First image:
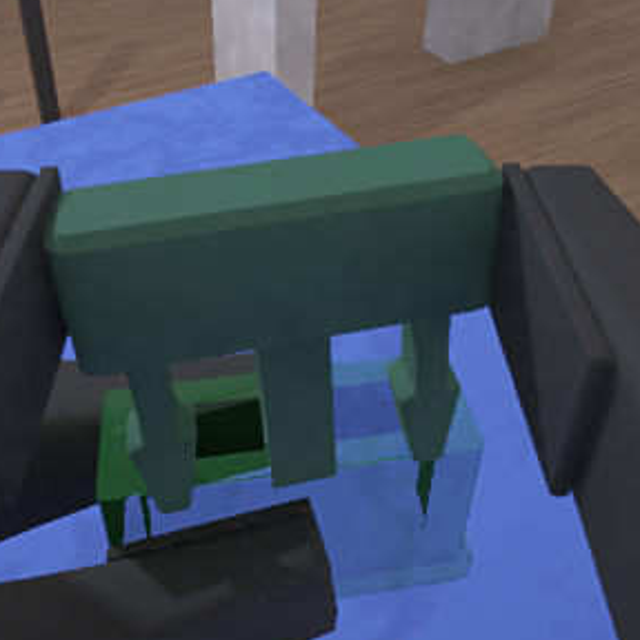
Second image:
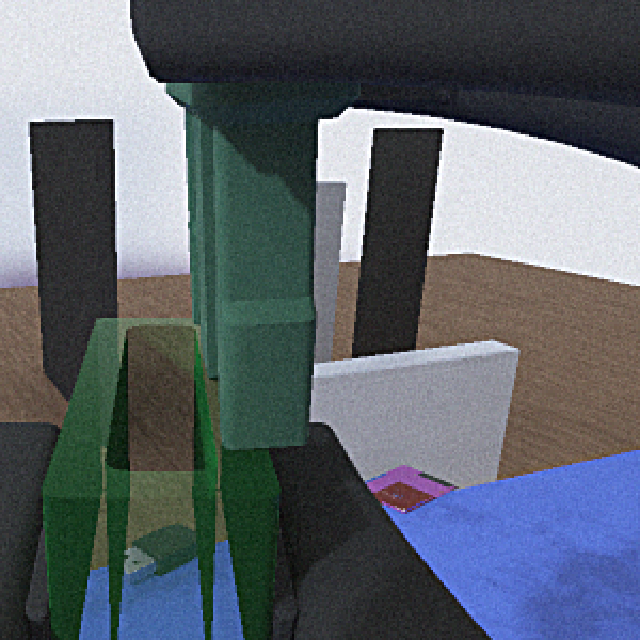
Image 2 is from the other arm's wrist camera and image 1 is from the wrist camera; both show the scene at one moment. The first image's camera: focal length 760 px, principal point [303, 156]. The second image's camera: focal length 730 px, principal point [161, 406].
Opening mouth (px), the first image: [288, 418]
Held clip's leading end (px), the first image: [300, 462]
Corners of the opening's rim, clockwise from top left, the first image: [133, 411], [426, 375], [445, 426], [131, 467]
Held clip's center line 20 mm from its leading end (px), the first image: [288, 313]
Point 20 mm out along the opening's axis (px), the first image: [287, 281]
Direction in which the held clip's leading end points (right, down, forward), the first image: [0.05, 0.86, 0.50]
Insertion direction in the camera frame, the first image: [-0.01, 0.84, 0.54]
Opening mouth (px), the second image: [161, 379]
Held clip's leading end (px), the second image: [238, 366]
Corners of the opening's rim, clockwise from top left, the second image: [127, 325], [195, 325], [219, 470], [102, 470]
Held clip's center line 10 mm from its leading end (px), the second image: [236, 243]
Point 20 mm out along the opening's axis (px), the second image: [161, 115]
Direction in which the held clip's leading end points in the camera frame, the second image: [0.06, 0.91, 0.41]
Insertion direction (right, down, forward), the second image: [0.00, 0.93, 0.37]
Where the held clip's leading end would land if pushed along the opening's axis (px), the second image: [237, 378]
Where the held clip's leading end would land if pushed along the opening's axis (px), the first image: [300, 468]

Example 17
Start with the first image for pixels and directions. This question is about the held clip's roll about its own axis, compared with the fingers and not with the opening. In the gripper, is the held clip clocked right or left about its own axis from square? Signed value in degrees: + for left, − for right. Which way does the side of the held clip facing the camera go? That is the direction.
-9

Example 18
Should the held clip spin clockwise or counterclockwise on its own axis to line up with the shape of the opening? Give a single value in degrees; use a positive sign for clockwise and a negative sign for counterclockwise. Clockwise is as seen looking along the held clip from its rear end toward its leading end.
2

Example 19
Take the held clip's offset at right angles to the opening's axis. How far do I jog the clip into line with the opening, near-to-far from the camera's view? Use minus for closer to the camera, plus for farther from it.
+6.2 mm

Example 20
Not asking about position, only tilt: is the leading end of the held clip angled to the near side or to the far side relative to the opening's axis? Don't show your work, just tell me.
Near side

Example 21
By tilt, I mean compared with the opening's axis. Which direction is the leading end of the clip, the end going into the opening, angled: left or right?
right
